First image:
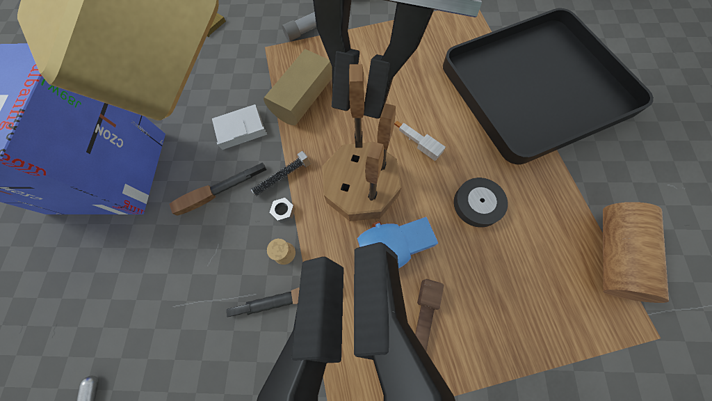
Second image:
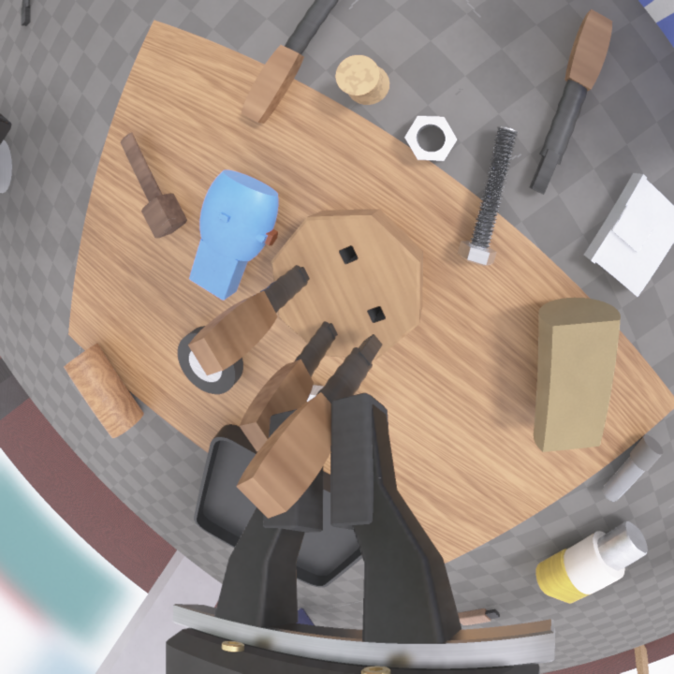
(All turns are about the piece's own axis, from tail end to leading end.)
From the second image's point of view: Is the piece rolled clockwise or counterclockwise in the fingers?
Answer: counterclockwise

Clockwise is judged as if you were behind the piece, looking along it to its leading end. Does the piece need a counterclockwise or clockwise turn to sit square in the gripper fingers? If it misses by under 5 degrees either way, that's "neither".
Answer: clockwise

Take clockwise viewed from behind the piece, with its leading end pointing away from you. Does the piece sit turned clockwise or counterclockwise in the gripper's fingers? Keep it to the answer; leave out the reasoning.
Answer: counterclockwise

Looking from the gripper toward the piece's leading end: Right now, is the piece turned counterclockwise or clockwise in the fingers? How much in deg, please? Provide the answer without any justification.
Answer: counterclockwise, 18 degrees
